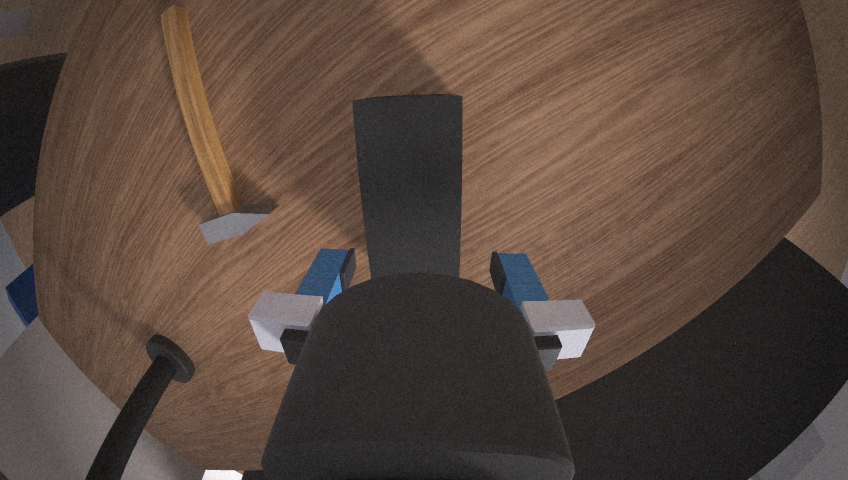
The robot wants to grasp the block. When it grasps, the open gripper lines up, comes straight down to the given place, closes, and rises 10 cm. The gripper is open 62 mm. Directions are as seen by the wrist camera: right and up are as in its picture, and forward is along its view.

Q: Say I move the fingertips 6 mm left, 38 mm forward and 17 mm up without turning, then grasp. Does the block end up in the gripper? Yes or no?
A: Yes
